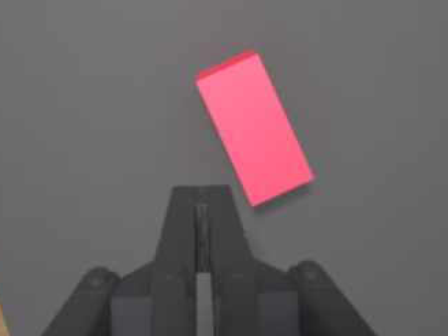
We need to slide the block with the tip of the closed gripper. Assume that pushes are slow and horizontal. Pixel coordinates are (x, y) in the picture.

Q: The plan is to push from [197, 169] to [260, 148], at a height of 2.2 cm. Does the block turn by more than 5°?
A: Yes
